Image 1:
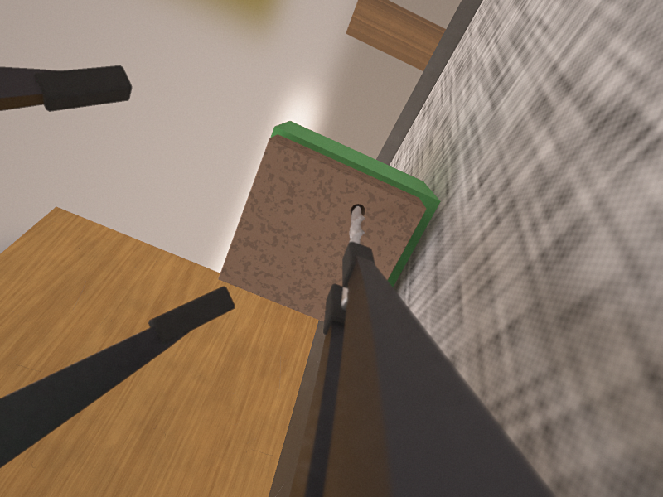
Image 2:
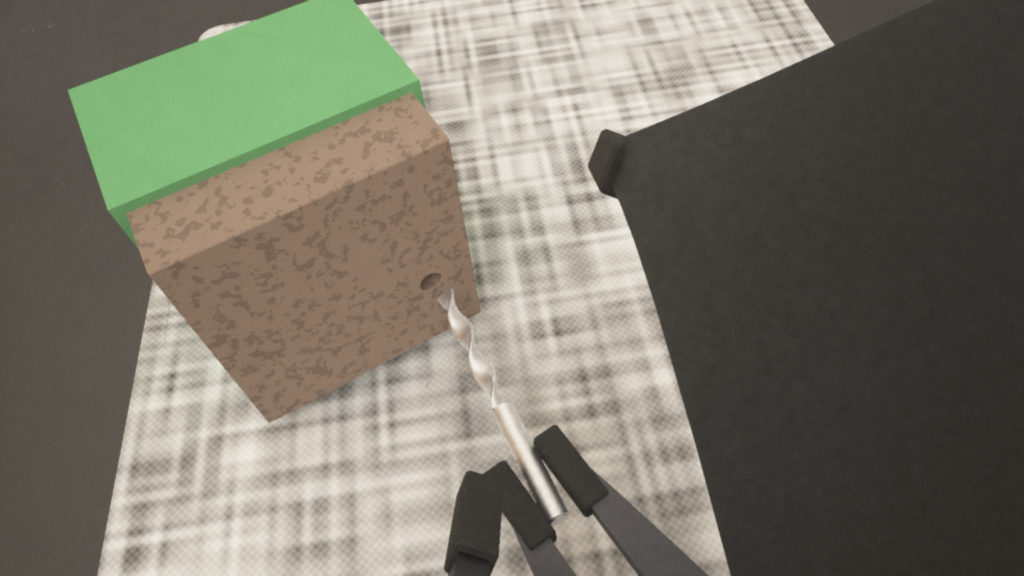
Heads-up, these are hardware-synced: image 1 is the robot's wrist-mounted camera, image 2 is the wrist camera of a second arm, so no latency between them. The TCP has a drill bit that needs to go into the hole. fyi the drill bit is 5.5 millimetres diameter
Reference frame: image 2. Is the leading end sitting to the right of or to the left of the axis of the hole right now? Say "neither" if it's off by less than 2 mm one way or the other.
neither
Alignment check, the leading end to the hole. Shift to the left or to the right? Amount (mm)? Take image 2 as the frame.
1.2 mm left
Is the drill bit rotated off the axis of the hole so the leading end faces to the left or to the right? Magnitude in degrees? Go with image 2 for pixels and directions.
6° right
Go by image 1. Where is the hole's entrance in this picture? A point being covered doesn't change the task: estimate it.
(358, 211)
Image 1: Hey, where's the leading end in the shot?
(358, 212)
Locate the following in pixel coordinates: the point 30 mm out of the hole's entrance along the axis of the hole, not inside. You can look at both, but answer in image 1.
(359, 234)
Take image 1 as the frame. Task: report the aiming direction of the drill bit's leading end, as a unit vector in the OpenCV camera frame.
[0.09, -0.44, 0.89]
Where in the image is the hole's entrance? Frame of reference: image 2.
(431, 281)
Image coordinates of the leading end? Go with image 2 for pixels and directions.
(445, 294)
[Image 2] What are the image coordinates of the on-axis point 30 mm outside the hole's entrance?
(484, 362)
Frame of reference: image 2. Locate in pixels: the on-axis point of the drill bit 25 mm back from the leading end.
(482, 368)
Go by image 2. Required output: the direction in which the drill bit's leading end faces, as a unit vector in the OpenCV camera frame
[-0.42, -0.72, 0.55]
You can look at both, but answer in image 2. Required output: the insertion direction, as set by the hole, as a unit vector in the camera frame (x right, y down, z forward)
[-0.51, -0.68, 0.53]
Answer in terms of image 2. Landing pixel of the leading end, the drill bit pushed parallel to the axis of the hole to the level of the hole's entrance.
(434, 278)
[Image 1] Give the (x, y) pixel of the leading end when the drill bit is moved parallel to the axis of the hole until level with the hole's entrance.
(358, 208)
